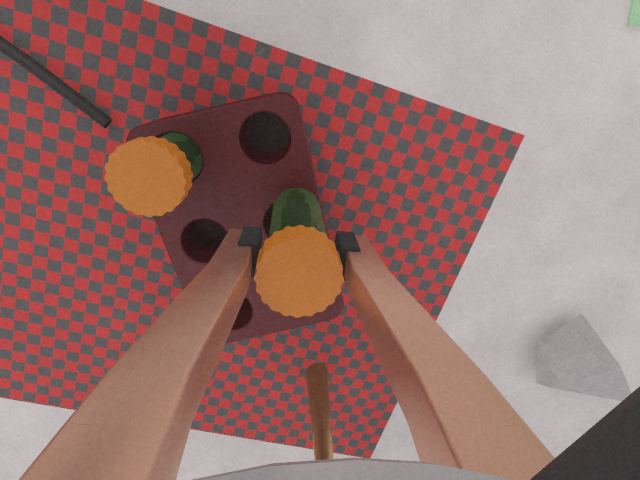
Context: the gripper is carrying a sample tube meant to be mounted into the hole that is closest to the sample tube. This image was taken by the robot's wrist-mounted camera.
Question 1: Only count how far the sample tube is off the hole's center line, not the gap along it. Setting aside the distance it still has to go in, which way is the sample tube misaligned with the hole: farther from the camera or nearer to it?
Nearer

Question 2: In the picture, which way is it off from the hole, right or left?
right

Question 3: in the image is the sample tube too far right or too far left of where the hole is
too far right

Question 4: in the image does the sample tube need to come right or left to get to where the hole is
left
